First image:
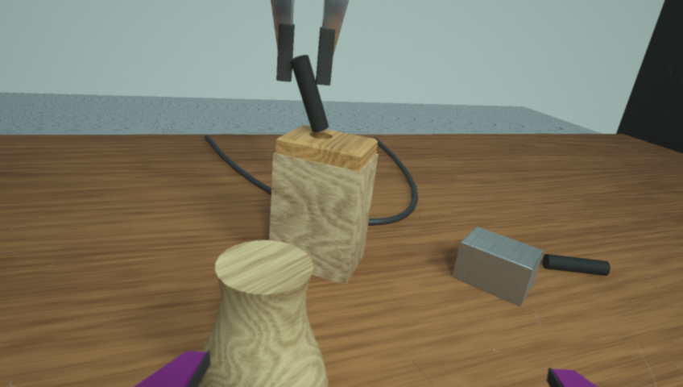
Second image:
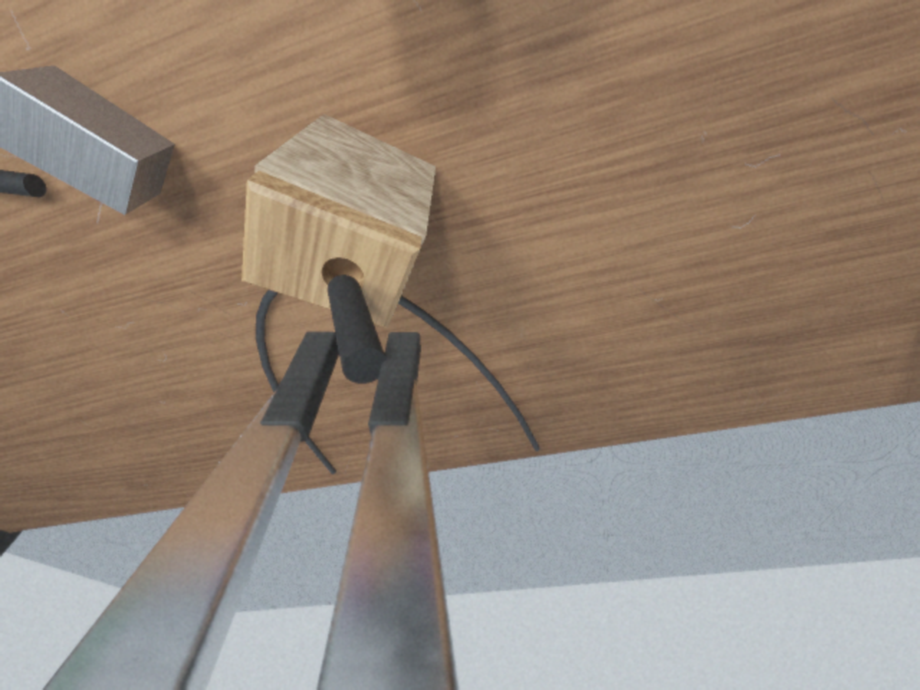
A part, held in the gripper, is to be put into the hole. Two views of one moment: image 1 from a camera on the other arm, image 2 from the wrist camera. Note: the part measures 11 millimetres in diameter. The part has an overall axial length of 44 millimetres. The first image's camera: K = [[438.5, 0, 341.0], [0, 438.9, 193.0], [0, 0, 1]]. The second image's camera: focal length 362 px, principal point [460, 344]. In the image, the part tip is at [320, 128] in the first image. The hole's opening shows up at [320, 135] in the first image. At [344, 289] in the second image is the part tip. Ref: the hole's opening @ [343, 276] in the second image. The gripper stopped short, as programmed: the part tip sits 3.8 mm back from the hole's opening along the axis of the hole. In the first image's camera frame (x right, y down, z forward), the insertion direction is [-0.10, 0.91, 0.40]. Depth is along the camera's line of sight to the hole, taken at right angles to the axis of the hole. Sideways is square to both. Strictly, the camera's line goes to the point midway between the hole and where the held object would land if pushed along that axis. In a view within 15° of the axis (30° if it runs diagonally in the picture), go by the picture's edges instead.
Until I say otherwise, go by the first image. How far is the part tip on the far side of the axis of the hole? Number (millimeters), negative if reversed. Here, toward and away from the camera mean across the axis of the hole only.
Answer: 2.9

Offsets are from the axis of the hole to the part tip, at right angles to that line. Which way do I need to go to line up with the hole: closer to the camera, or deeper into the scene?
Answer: Closer to the camera.

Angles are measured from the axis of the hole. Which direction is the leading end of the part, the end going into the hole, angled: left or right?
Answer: right

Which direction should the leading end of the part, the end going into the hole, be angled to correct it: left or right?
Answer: left

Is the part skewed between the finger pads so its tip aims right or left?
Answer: right

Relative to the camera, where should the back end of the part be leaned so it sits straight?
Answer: Away from the camera

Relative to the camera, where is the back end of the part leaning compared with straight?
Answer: Toward the camera
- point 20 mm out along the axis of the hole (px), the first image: [323, 103]
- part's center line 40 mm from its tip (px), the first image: [301, 65]
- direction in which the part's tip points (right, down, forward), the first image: [0.25, 0.82, 0.51]
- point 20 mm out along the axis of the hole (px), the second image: [327, 311]
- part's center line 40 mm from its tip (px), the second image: [362, 356]
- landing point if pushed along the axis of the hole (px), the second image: [346, 283]
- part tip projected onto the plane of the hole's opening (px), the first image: [319, 134]
